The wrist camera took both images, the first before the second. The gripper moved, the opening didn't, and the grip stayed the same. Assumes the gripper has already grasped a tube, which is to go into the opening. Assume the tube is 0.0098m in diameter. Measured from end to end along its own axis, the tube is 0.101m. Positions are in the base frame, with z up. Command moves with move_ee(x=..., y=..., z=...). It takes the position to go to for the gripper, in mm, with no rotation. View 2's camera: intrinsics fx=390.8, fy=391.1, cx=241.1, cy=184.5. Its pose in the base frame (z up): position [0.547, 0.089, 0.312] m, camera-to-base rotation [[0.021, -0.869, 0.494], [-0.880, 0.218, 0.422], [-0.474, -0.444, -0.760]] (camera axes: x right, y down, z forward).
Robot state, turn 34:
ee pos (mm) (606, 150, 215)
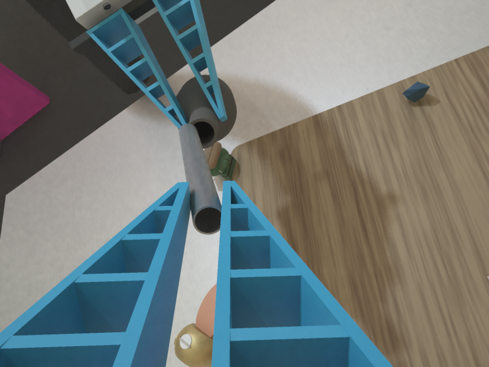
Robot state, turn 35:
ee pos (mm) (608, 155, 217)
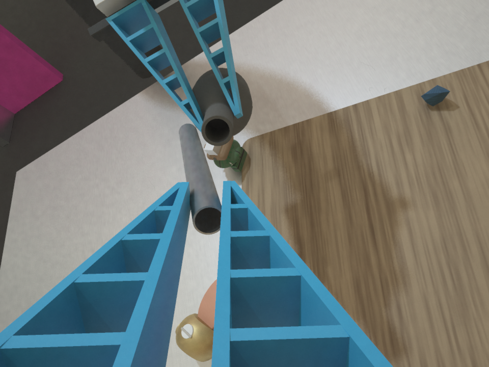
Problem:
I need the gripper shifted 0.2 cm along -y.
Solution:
move_ee(x=608, y=153, z=217)
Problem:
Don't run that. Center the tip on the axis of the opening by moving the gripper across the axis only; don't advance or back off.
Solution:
move_ee(x=609, y=142, z=210)
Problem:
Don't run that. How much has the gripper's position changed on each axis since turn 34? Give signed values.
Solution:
(2, 5, 2)
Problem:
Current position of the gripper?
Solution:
(608, 155, 217)
